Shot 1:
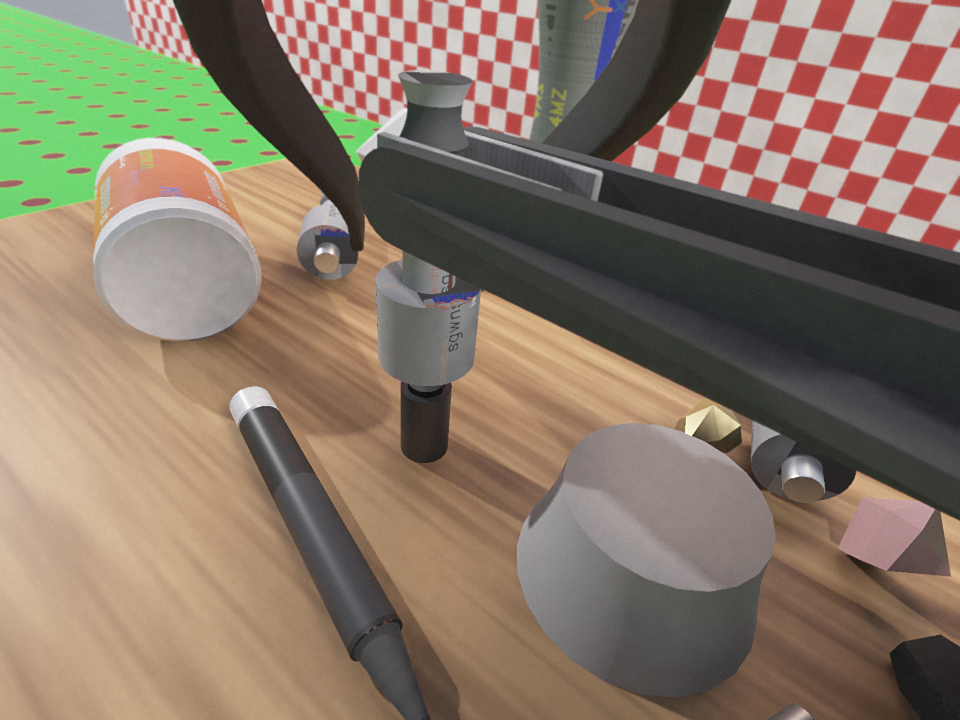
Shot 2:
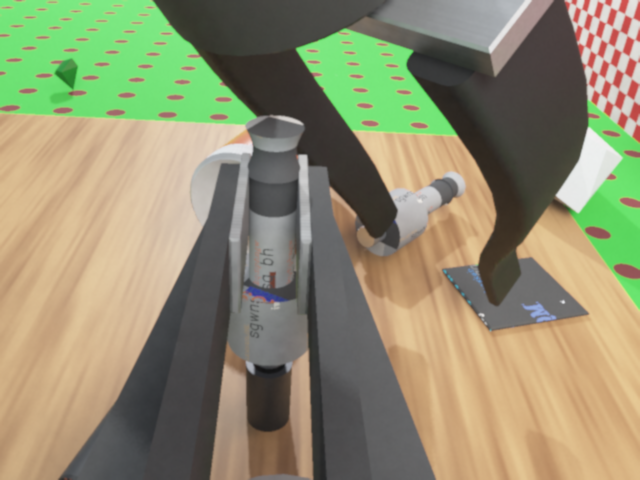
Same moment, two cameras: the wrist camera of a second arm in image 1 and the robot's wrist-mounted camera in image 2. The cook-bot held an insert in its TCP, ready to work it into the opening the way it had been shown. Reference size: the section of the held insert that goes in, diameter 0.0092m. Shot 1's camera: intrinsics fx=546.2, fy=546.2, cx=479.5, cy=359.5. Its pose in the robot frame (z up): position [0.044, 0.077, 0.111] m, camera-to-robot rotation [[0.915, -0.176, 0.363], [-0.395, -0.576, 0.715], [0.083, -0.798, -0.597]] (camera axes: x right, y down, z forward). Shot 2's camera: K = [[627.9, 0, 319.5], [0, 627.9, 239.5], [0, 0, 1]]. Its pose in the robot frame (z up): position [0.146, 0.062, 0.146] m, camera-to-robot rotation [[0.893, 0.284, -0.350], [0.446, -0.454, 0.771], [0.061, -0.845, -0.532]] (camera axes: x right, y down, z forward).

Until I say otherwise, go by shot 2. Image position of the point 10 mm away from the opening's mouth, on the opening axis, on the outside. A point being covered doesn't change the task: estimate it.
(269, 334)

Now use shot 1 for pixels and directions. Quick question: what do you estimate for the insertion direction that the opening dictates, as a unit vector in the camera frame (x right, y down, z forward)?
[-0.08, 0.80, 0.60]

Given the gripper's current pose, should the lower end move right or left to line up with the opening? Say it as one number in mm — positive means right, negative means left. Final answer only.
0

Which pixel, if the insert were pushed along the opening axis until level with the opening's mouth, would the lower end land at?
(425, 385)

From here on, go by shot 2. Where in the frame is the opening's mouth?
(269, 361)

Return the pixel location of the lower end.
(269, 357)

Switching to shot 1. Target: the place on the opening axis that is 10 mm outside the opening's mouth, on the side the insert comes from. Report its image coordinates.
(427, 354)

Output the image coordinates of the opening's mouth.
(426, 385)

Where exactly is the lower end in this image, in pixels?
(425, 380)

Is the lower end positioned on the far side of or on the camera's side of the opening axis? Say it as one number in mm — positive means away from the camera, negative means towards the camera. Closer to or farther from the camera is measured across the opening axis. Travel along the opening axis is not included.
0

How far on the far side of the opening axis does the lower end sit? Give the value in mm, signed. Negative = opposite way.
0

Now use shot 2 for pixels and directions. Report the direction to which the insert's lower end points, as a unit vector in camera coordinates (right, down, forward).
[-0.06, 0.84, 0.53]

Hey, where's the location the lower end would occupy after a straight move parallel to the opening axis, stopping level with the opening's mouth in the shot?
(269, 361)

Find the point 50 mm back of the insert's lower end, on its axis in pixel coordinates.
(273, 202)

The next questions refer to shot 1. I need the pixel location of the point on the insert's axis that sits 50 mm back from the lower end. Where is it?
(432, 185)

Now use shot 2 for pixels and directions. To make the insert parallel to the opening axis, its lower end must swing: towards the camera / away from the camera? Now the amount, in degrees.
0°

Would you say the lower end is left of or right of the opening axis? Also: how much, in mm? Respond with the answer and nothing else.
0 mm
